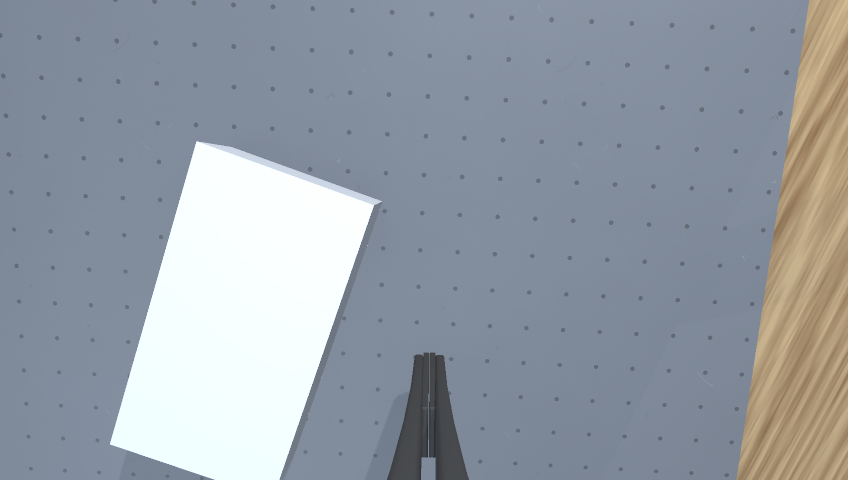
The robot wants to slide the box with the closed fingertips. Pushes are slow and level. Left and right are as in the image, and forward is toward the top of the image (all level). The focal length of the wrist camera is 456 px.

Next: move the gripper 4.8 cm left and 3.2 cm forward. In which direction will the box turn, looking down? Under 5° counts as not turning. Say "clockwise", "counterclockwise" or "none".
counterclockwise

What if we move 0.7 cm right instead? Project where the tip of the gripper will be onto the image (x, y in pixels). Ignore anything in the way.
(448, 374)

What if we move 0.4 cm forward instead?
(429, 362)
